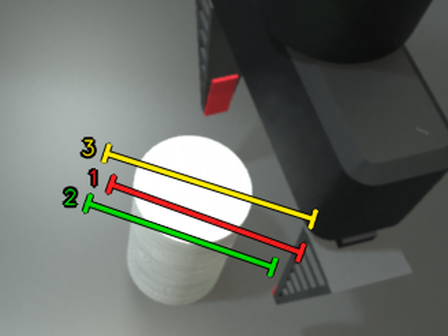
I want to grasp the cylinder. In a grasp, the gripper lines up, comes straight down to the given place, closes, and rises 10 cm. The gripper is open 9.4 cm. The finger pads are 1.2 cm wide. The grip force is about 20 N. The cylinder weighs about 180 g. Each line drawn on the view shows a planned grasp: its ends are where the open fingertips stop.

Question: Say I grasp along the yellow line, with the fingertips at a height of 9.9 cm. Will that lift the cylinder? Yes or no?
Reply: No
